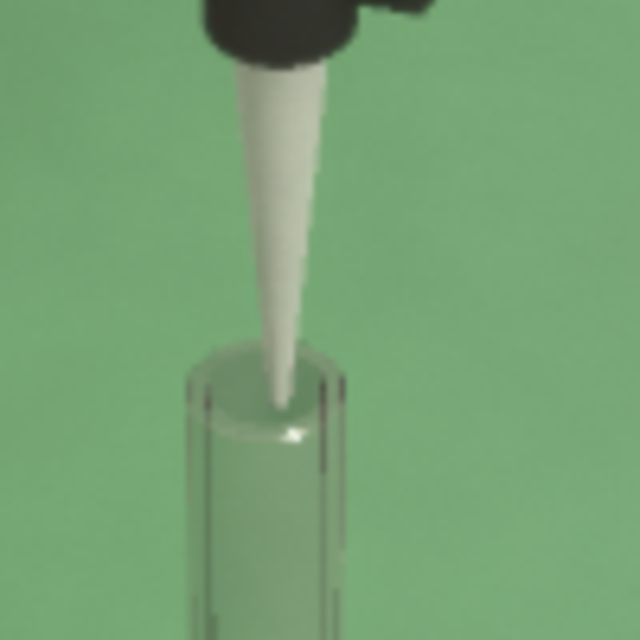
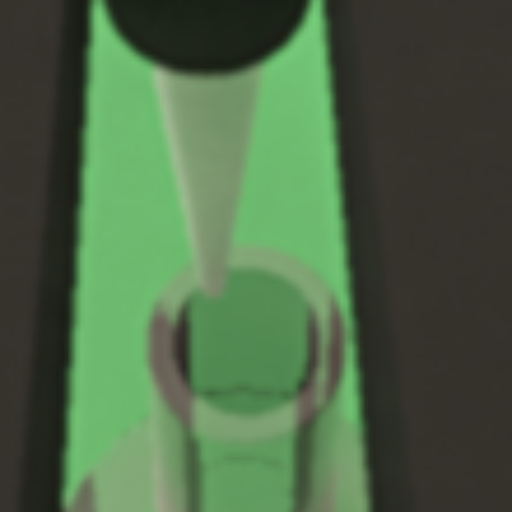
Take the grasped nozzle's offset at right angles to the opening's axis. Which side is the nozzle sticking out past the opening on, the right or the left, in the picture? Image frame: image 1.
right
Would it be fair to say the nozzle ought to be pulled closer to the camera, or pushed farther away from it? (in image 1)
pushed
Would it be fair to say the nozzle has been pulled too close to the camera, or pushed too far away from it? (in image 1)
pulled
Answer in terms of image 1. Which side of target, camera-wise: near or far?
Near.
